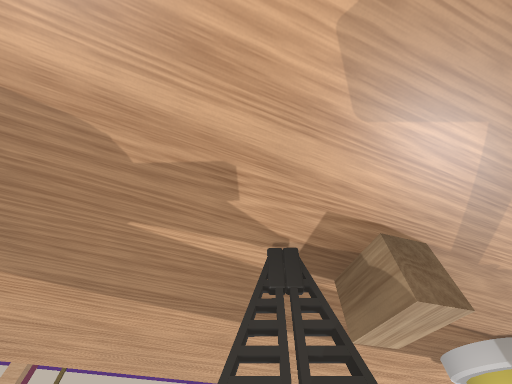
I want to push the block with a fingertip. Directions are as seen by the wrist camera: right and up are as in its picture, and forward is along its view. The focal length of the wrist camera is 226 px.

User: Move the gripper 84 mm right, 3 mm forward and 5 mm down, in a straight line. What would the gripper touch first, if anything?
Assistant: The block

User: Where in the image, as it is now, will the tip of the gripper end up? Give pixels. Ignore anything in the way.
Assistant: (433, 258)

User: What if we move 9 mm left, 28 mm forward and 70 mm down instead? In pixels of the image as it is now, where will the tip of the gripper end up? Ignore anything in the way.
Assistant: (263, 345)

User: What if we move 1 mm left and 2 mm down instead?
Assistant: (280, 255)

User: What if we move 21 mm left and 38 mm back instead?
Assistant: (237, 278)
